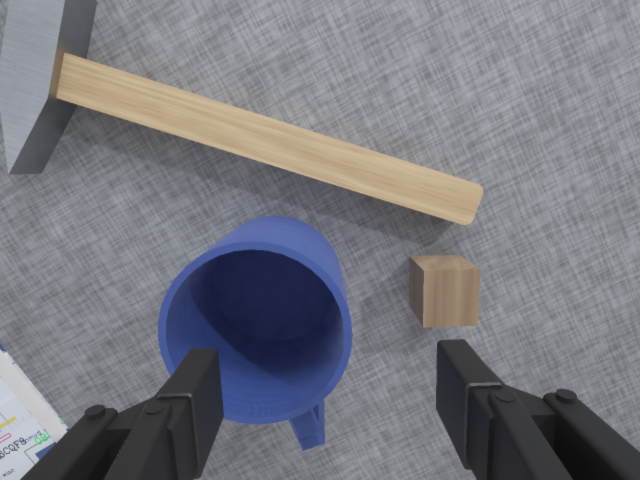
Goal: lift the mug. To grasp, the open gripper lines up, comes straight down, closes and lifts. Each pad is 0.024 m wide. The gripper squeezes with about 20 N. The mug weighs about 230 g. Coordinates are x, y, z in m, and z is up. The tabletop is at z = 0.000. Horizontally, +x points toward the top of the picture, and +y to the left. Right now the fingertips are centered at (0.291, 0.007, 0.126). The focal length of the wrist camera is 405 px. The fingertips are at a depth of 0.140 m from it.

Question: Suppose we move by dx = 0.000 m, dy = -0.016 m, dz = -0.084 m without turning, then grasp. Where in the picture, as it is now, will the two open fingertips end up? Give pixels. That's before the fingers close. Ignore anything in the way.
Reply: (287, 301) and (422, 296)

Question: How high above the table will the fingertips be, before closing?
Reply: 0.042 m

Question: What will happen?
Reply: It's held firmly, and lifts cleanly.
